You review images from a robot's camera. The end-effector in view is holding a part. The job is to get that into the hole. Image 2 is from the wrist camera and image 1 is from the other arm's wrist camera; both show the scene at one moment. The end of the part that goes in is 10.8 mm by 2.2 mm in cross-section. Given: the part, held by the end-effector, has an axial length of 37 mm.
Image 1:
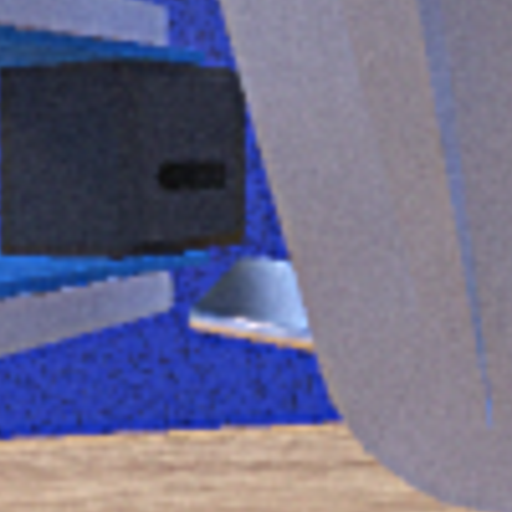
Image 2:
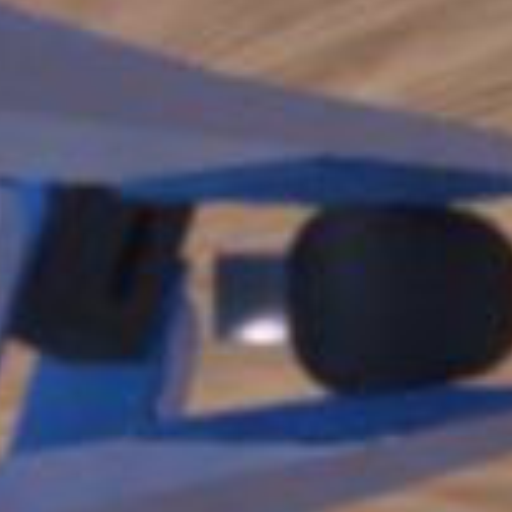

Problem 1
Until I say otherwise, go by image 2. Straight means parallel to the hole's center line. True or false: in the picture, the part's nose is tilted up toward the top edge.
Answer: True
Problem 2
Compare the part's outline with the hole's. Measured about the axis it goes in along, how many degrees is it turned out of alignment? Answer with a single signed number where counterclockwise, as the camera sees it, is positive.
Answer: +26 degrees
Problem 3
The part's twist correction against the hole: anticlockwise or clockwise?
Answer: The twist correction is clockwise.
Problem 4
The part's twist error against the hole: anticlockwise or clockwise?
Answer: The twist error is anticlockwise.
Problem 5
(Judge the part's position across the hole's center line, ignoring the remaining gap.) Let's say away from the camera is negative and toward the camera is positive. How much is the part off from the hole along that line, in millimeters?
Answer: -9.5 mm
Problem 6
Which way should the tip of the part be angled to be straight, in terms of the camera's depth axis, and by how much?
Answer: Away from the camera, 5°
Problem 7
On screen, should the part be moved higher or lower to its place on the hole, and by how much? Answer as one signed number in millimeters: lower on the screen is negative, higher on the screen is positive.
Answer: +5.1 mm
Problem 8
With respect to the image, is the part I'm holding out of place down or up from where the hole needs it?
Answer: down
